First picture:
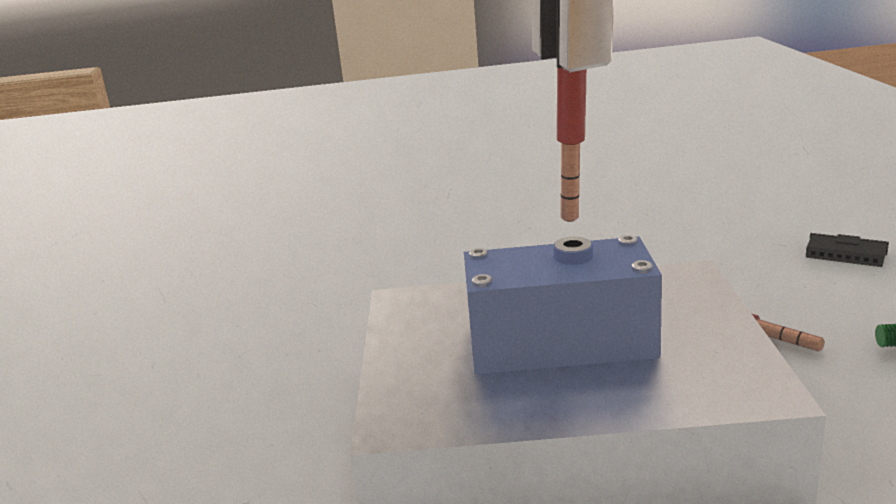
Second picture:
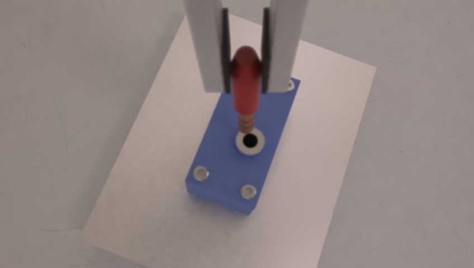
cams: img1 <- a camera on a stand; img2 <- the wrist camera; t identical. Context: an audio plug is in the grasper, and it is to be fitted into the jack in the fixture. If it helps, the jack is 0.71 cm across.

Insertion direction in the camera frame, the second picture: [-0.07, 0.29, 0.95]
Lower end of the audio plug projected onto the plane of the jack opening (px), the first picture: (570, 248)
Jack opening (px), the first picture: (572, 243)

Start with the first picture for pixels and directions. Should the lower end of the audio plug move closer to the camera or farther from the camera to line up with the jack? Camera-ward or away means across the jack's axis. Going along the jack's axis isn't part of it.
Farther

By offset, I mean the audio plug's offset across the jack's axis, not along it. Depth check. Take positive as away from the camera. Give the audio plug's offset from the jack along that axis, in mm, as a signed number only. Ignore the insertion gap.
-3.9
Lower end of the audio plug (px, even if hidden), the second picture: (245, 127)
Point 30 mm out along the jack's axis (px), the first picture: (570, 164)
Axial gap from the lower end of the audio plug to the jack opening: 11.2 mm

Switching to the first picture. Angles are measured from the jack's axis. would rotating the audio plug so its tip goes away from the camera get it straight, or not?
no

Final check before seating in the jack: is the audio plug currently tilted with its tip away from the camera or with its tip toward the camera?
It is tilted with its tip 5° away from the camera.
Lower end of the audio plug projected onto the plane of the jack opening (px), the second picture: (243, 135)
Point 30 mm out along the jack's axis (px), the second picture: (257, 120)
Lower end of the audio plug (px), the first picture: (569, 219)
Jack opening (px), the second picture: (250, 140)
